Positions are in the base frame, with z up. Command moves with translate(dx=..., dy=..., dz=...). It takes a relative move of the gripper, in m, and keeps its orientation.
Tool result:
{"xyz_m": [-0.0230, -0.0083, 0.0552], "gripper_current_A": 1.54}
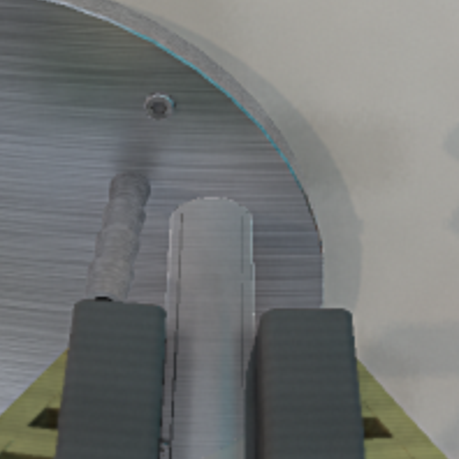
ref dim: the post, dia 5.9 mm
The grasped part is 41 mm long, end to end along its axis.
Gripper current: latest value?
1.54 A
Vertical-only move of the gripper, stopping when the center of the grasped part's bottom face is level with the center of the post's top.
translate(dx=0.0000, dy=0.0000, dz=-0.0055)
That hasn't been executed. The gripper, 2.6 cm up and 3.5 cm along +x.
translate(dx=0.0350, dy=0.0000, dz=0.0260)
